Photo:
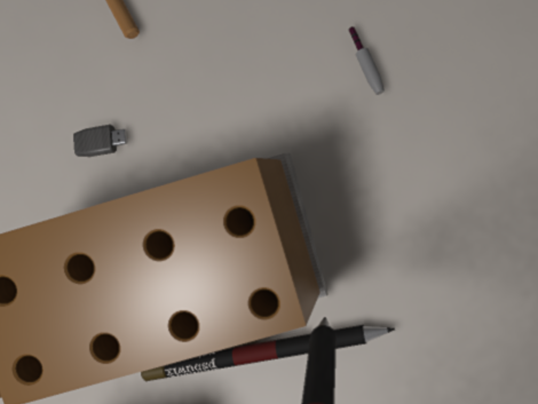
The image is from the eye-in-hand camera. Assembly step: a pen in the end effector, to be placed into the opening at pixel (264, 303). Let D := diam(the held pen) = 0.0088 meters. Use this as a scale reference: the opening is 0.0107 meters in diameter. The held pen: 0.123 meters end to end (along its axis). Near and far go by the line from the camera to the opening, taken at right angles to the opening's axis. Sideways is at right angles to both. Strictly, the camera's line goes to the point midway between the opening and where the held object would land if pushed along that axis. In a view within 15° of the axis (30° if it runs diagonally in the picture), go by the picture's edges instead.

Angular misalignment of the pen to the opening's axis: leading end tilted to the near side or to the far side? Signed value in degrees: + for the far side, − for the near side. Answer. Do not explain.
-6

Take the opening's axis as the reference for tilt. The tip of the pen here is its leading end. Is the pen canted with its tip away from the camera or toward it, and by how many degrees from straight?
Tip toward the camera, 6°

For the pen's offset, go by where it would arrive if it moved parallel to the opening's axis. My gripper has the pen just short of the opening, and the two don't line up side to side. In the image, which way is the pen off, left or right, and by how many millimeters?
Right, 22 mm

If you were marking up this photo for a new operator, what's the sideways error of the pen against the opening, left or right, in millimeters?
Right, 22 mm

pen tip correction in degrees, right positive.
7

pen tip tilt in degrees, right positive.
-7

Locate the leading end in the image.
[324, 317]

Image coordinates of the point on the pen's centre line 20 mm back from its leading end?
[322, 345]

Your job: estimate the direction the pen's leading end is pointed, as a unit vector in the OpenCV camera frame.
[-0.01, -0.21, 0.98]

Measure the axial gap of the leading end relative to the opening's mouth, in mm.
4

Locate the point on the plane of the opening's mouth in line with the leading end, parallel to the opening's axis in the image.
[325, 314]

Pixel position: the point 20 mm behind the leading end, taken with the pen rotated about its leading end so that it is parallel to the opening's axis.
[319, 336]

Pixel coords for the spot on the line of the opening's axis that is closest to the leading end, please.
[261, 306]
